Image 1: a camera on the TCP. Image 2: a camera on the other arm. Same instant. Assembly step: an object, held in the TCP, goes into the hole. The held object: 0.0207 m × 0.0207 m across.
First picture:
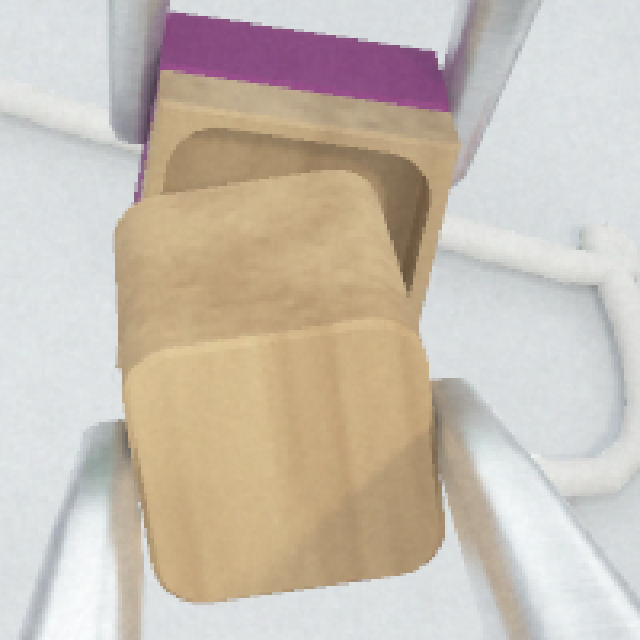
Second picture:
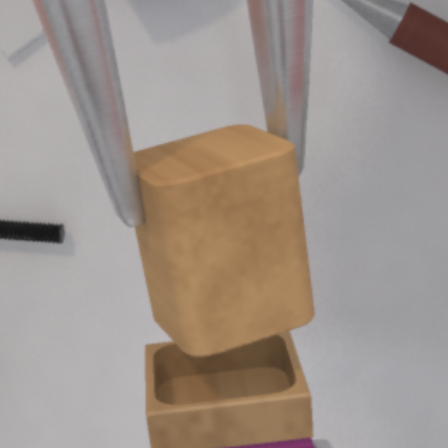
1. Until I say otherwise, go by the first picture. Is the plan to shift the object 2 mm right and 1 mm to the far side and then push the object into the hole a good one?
Not yet. Swing the object's tail end 3 degrees left, pivoting on its leading end. Turn it 17 degrees clockwise, as seen from its tail end. Then make that move, and push it straight in.
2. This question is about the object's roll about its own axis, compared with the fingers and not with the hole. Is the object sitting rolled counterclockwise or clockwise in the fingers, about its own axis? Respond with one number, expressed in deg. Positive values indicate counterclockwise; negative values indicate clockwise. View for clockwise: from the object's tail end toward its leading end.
1
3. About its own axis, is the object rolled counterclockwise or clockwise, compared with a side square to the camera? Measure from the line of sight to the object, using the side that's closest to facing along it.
Clockwise
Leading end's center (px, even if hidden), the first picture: (257, 299)
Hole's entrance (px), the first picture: (283, 261)
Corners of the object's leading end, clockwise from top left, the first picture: (113, 205), (369, 166), (395, 389), (151, 425)
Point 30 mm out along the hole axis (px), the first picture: (296, 442)
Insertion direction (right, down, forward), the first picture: [0.03, -0.45, 0.89]
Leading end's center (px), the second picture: (232, 318)
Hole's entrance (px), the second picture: (221, 366)
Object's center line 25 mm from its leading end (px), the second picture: (205, 155)
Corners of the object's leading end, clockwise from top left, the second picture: (151, 316), (265, 281), (319, 320), (193, 361)
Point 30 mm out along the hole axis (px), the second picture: (202, 177)
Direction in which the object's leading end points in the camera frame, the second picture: [0.19, 0.85, 0.49]
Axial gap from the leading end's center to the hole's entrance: 8 mm
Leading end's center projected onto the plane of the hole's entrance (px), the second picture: (236, 365)
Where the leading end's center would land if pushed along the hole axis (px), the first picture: (255, 256)
